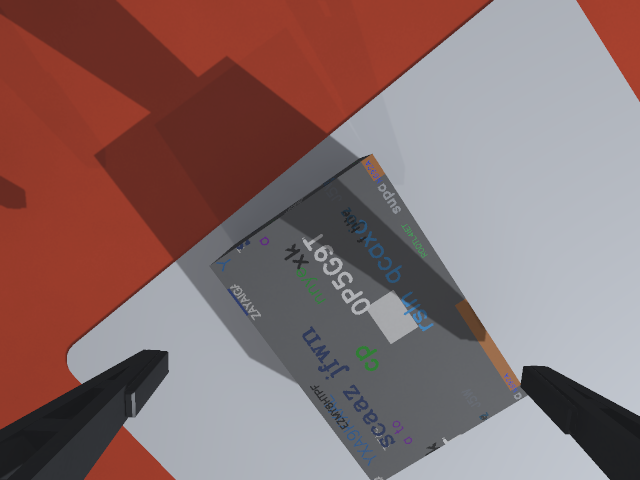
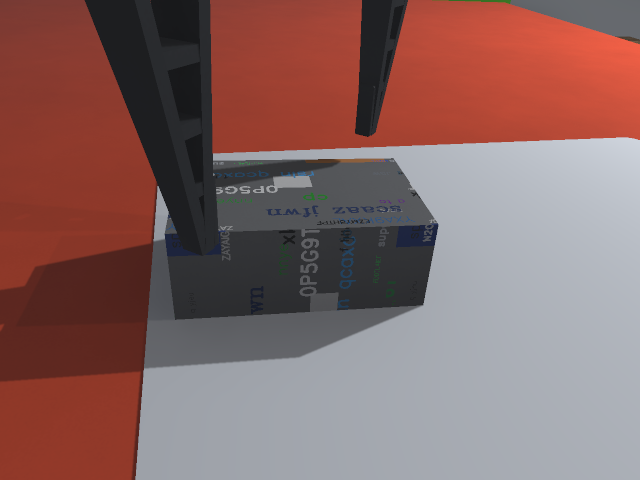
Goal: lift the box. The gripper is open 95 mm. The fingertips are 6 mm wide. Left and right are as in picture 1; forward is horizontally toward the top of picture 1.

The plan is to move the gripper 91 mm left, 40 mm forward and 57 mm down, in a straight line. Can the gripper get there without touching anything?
No.

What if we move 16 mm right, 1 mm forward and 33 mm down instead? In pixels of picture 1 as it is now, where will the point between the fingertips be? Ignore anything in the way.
(383, 319)

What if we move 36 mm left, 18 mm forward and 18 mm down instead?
(226, 286)

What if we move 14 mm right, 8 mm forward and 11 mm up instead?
(410, 361)

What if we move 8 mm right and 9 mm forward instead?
(375, 338)
